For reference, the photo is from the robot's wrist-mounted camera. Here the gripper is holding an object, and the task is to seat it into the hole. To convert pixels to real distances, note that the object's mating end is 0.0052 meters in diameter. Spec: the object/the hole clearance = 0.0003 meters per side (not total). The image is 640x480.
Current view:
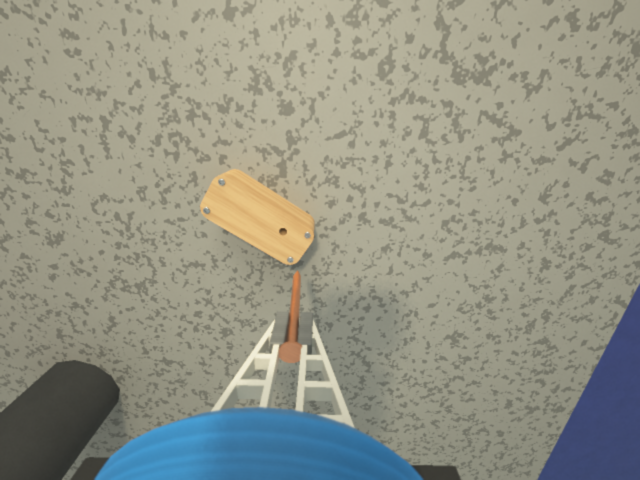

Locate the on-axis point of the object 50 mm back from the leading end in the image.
(293, 321)
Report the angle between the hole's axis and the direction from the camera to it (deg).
22°
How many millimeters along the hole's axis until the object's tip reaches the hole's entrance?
18.5 mm
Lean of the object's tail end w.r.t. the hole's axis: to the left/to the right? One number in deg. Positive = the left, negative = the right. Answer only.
-3
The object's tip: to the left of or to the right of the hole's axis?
Right
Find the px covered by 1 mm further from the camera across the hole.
1.3
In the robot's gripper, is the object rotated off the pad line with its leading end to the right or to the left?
Left
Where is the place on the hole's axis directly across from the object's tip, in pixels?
(279, 241)
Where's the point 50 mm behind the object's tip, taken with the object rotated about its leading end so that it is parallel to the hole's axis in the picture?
(289, 320)
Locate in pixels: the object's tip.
(297, 270)
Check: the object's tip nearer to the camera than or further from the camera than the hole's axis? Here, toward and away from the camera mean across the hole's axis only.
Further
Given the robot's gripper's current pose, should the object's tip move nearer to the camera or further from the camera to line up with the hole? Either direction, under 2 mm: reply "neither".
Nearer
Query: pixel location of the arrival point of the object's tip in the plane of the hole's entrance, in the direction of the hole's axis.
(299, 258)
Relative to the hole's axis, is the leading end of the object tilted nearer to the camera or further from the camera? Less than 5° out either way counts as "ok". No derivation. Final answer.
ok
